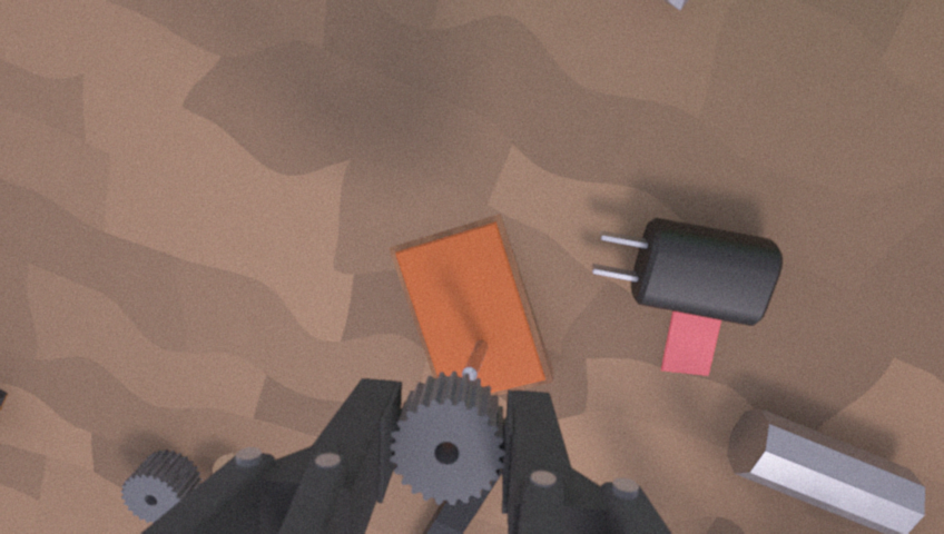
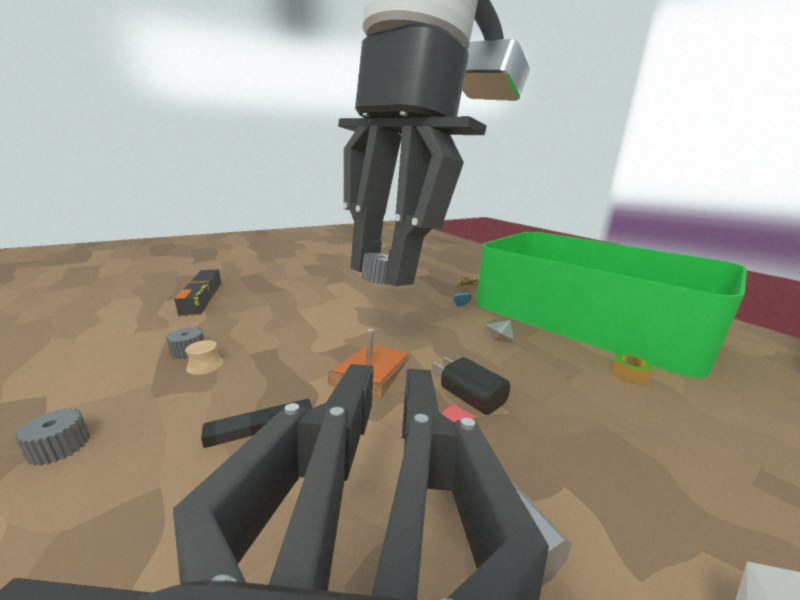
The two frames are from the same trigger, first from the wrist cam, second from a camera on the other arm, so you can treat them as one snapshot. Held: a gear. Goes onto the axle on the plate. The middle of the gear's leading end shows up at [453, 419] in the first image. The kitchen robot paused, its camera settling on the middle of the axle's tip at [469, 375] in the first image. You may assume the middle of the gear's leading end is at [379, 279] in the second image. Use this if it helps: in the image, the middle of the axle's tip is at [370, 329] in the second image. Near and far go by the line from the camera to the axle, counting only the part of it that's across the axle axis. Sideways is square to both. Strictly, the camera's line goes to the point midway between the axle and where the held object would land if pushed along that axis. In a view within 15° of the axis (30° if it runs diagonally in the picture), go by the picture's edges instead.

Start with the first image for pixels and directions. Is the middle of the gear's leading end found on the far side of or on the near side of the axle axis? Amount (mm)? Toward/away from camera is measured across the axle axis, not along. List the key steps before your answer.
The first image: leading end at [453, 419], axle at [469, 375]
The second image: leading end at [379, 279], axle at [370, 329]
Let g be the gap along the axis, d the offset away from the first image's camera, and s the offset to the right in the first image
s ≈ 0.8 mm
In the first image it looks 12.5 mm out along the axis: 0.41 g + 0.91 d = 12.5
In the second image it looks 38.5 mm out along the axis: 0.95 g - 0.14 d - 0.29 s = 38.5
Solving: g = 40.1 mm, d = -4.3 mm
=> 4.3 mm to the near side
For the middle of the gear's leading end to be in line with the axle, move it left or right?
left
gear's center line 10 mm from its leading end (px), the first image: [449, 437]
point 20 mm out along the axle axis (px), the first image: [458, 400]
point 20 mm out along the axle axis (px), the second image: [372, 305]
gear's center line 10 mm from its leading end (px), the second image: [381, 266]
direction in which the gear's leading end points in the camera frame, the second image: [-0.16, 0.94, 0.30]
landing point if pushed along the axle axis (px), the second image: [376, 329]
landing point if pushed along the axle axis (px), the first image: [475, 365]
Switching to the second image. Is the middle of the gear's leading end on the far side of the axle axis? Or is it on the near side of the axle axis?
far side
